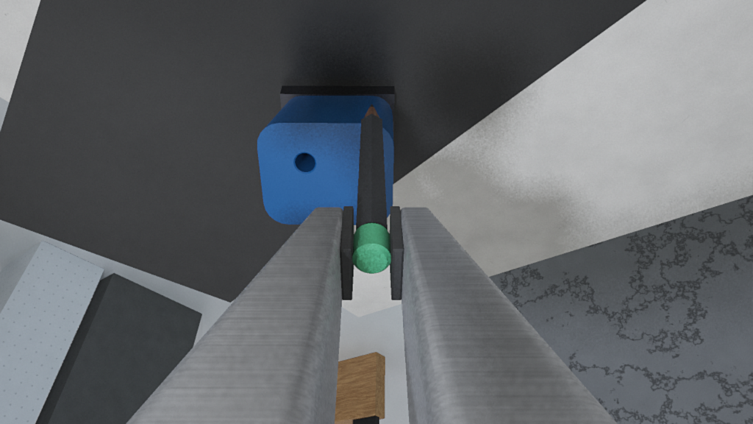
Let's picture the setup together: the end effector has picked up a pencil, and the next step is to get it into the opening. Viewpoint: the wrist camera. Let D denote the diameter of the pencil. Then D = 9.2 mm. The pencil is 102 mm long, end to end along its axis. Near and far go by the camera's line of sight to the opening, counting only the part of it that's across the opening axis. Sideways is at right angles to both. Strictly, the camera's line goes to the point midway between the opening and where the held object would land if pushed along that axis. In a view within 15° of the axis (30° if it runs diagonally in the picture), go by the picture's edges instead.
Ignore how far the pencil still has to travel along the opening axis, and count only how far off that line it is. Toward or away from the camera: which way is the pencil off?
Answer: Toward the camera

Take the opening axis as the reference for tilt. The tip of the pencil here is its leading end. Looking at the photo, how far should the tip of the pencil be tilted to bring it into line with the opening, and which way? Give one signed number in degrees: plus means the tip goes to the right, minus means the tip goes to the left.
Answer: 4°

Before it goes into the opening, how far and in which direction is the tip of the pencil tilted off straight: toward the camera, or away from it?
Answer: 7° toward the camera

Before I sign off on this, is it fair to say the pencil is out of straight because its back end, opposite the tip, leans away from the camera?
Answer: Yes

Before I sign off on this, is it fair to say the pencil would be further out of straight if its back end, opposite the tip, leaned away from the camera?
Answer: Yes

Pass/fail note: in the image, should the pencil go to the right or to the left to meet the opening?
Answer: To the left

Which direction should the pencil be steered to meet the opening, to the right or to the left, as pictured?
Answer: It should be steered to the left.
